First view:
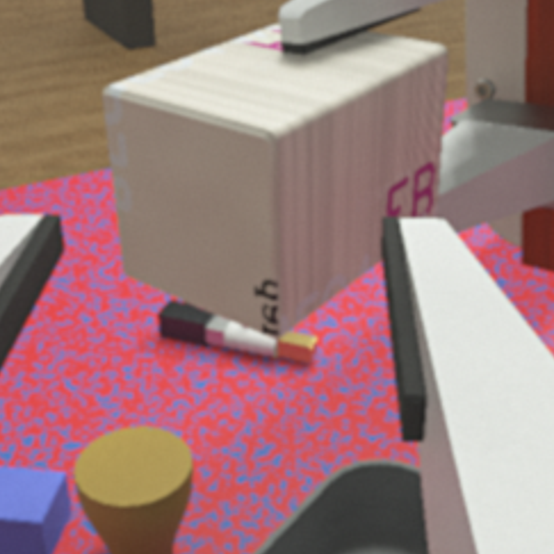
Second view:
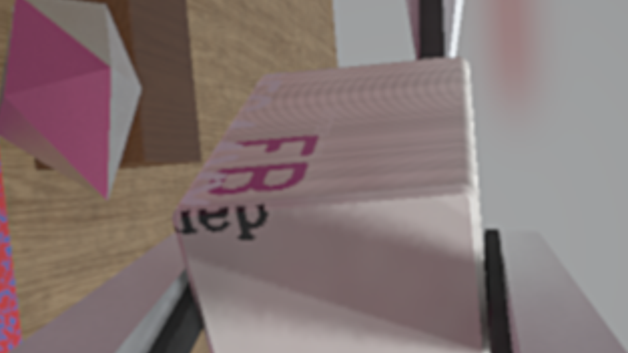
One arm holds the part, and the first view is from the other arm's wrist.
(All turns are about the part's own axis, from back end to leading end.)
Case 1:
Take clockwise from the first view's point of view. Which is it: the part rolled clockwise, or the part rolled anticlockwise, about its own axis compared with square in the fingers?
clockwise
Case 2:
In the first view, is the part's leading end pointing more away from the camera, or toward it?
toward
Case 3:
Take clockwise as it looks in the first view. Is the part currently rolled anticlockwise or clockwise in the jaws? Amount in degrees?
clockwise, 5°
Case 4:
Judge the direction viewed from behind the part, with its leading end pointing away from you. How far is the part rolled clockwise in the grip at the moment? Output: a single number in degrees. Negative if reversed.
-5
